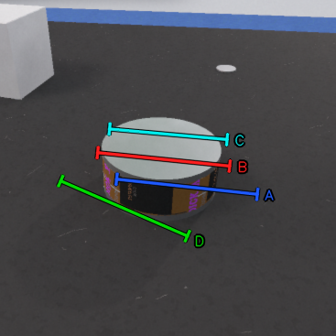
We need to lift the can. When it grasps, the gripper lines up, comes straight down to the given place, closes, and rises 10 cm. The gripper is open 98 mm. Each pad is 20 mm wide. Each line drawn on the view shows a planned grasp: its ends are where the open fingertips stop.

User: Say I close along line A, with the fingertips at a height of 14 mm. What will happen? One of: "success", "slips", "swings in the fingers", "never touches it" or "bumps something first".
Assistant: bumps something first
